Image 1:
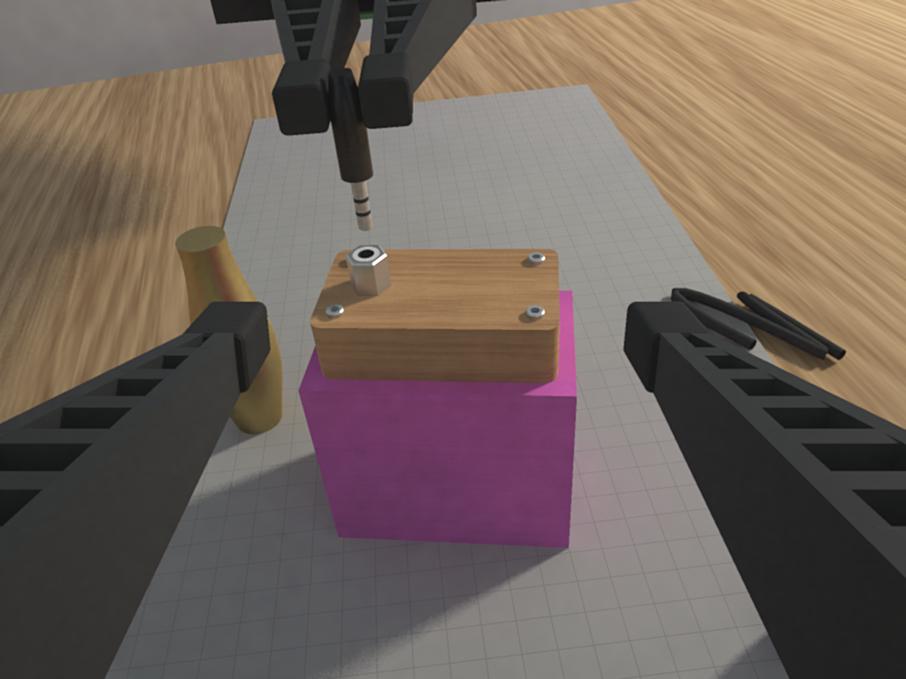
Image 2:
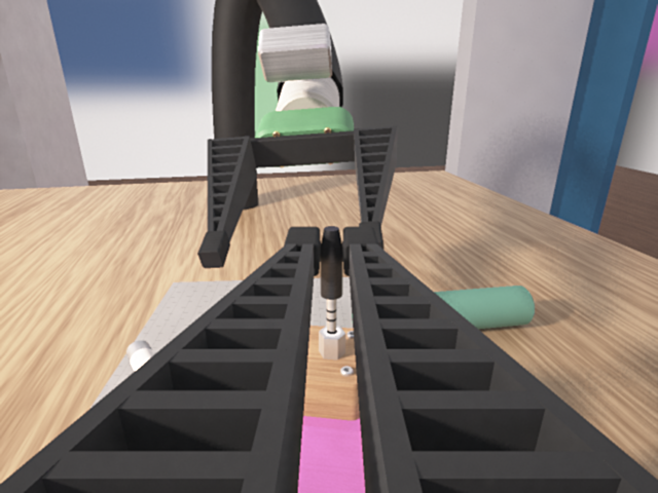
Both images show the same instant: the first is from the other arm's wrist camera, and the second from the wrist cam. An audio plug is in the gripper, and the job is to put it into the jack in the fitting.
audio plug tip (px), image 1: (365, 228)
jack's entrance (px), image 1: (366, 254)
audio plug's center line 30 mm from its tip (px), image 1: (345, 107)
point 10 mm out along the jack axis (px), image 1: (359, 217)
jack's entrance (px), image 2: (332, 331)
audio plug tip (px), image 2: (331, 329)
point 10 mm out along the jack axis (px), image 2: (332, 307)
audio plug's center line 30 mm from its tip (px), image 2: (331, 250)
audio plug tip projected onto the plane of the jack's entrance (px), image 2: (331, 339)
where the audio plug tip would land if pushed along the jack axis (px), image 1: (368, 242)
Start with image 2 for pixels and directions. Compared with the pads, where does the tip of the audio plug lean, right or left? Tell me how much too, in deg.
0°
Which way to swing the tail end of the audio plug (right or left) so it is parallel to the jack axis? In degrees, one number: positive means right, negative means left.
0
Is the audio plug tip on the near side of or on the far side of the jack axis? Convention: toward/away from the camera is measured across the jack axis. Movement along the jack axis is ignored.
near side
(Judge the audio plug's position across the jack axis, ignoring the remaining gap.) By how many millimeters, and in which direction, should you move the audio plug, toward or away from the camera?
4.9 mm away from the camera
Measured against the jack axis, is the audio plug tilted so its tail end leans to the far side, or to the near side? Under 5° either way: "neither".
neither
